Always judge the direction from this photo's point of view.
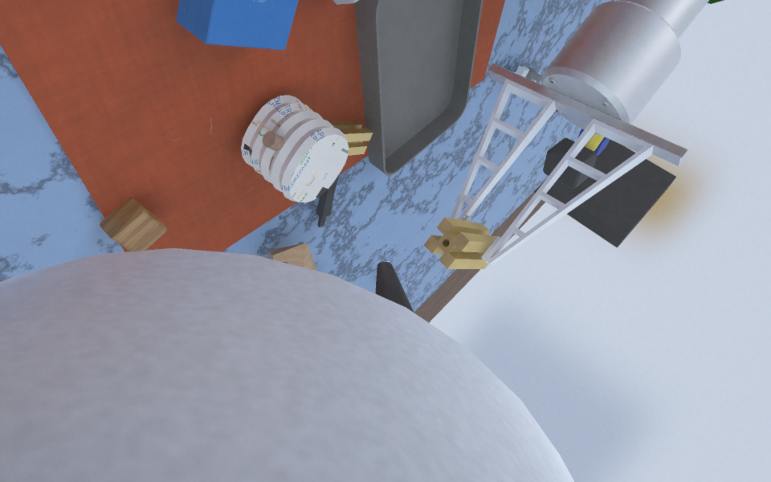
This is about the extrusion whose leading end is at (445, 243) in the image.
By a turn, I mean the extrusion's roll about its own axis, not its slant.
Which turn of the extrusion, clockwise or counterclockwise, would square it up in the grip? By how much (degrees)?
counterclockwise, 8.2°
